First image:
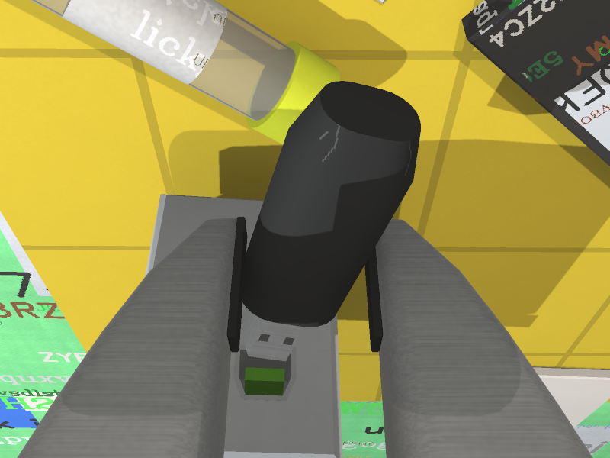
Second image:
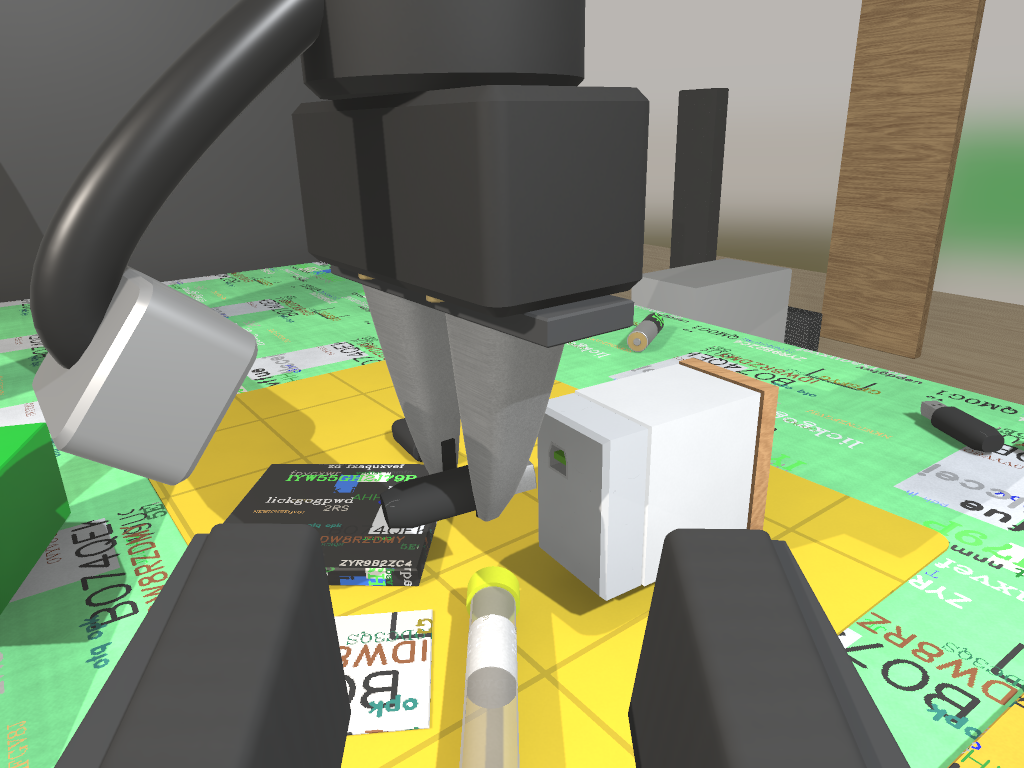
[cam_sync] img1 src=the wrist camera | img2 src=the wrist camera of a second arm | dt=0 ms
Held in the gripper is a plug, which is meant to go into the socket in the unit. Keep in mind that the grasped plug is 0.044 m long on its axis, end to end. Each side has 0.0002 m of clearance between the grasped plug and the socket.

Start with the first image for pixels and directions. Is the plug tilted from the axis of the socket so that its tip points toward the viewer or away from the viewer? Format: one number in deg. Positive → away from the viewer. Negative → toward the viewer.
-5
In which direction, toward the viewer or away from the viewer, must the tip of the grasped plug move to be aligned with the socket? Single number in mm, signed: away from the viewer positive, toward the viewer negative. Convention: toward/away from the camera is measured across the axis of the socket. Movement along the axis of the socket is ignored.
-1
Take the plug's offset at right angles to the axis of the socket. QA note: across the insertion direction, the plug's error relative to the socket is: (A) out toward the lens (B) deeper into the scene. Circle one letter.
B
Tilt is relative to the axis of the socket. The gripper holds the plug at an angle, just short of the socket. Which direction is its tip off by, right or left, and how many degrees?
Left, 11 degrees
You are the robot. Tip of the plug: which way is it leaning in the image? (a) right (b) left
b
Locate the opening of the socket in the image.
(265, 372)
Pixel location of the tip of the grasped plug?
(267, 338)
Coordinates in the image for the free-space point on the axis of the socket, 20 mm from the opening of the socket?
(270, 309)
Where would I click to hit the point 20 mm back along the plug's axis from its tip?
(304, 256)
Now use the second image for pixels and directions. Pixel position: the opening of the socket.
(557, 459)
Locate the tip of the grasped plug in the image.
(530, 471)
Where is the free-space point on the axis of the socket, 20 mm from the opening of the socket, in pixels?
(501, 477)
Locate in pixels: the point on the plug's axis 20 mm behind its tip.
(466, 488)
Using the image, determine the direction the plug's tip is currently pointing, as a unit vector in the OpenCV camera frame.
[0.93, -0.21, 0.30]
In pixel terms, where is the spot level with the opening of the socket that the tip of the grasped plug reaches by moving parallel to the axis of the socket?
(558, 462)
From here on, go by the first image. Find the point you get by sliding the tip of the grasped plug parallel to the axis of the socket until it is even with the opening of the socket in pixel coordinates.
(265, 366)
